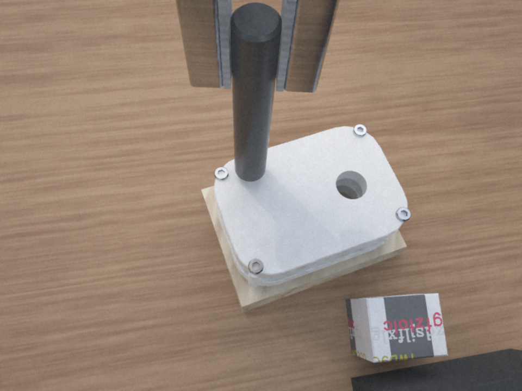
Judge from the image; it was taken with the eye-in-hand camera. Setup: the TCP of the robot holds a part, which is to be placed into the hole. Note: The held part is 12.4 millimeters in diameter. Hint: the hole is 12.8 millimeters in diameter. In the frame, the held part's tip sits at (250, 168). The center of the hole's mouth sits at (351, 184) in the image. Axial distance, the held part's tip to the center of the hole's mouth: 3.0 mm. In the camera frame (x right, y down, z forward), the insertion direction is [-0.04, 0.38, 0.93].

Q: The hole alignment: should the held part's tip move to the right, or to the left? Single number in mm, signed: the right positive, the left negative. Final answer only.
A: 41.0

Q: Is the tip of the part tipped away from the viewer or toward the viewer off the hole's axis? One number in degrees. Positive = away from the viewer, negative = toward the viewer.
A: -1
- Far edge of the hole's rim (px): (354, 171)
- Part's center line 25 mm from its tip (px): (251, 135)
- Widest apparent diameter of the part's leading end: 26 px
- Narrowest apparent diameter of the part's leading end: 23 px
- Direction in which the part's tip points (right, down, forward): [-0.04, 0.39, 0.92]
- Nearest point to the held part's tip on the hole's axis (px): (353, 181)
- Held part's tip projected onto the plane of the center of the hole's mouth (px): (249, 171)
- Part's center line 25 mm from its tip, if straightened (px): (251, 136)
